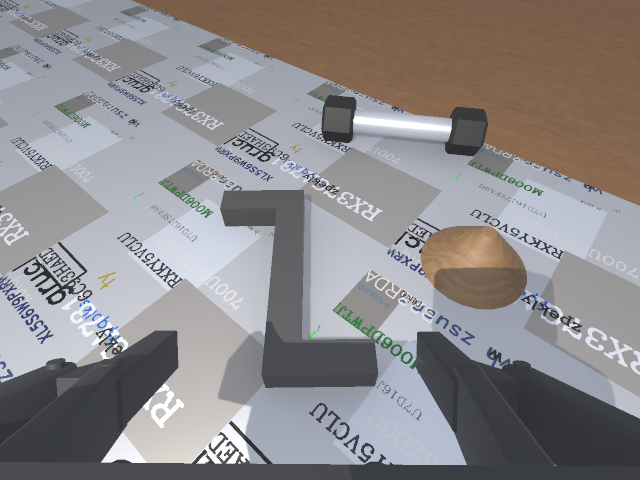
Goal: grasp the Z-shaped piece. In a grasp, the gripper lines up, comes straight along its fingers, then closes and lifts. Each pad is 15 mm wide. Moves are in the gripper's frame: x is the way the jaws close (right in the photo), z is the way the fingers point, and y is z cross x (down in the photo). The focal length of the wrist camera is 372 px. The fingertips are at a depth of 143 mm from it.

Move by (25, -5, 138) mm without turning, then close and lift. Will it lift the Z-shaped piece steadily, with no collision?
No.

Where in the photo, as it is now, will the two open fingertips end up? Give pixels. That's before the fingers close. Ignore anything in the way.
(281, 273) and (404, 273)

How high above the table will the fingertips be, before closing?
16 mm

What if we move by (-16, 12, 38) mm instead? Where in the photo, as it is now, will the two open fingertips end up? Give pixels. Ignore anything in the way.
(176, 343) and (364, 343)

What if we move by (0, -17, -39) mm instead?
(120, 345) and (453, 347)
